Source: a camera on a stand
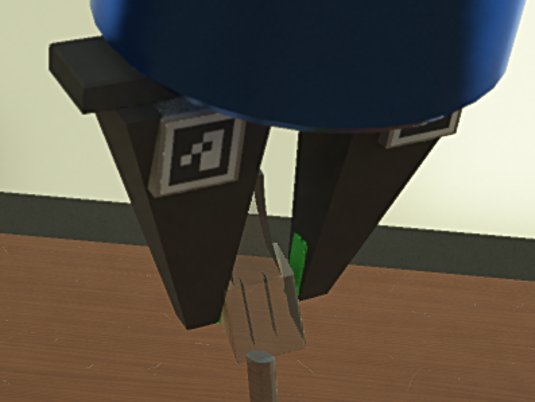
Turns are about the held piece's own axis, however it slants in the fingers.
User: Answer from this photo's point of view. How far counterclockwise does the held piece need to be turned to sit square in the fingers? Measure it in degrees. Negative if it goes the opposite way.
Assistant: 18.9
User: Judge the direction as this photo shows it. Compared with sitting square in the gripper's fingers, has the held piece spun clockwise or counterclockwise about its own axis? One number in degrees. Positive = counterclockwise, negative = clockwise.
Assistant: -18.9
